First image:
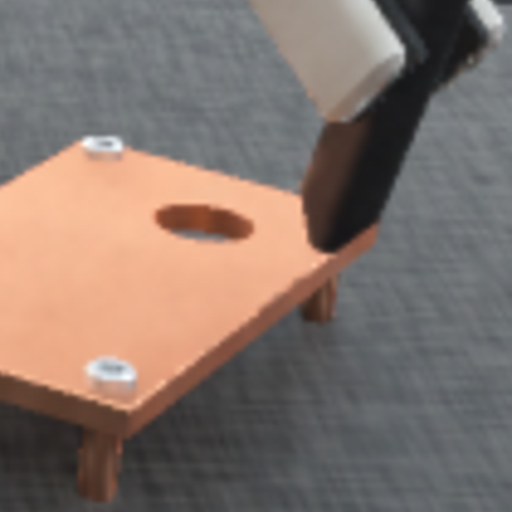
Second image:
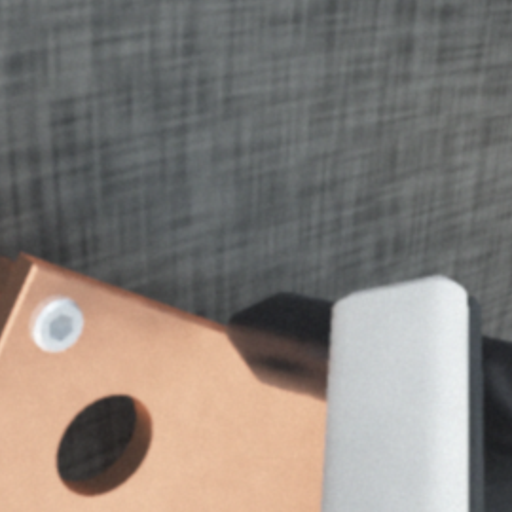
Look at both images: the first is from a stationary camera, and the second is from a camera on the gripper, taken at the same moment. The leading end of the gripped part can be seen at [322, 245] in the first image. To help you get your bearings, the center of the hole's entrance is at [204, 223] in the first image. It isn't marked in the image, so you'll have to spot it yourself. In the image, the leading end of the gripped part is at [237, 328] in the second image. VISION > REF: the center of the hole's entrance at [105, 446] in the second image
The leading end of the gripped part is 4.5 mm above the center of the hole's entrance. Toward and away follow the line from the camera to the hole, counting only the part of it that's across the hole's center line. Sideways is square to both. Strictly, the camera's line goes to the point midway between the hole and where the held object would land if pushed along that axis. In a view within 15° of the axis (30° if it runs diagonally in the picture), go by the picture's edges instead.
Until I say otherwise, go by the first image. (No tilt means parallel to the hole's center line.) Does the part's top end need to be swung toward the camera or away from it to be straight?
The top end needs to be swung away from the camera.
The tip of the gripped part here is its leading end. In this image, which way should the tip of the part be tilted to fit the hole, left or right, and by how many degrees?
Right, 11 degrees
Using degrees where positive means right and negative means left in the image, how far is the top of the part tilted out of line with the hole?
11°
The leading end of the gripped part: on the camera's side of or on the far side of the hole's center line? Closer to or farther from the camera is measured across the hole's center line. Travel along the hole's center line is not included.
Camera's side
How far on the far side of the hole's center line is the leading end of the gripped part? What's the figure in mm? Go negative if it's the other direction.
-14.6
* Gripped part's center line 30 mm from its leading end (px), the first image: [401, 50]
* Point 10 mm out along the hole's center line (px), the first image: [213, 155]
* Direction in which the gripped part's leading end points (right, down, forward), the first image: [-0.27, 0.69, 0.67]
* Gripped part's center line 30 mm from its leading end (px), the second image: [437, 379]
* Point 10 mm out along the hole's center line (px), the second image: [147, 484]
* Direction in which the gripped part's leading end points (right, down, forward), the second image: [-0.85, -0.23, 0.46]
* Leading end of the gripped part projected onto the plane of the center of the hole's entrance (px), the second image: [216, 315]
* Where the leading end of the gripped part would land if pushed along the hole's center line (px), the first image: [317, 276]
